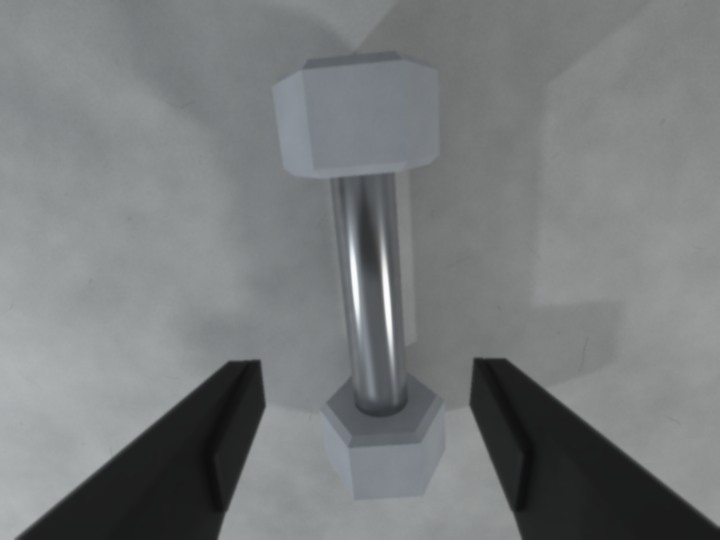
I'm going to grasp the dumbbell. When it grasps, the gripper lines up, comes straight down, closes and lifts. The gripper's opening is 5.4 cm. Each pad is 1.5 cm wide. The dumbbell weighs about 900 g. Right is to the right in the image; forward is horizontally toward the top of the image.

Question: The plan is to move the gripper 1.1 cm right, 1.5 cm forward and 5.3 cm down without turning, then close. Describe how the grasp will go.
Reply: It slips out of the fingers as they lift.

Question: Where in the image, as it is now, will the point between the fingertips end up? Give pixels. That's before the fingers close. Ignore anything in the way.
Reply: (394, 265)

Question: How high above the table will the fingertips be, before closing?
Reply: 3.1 cm
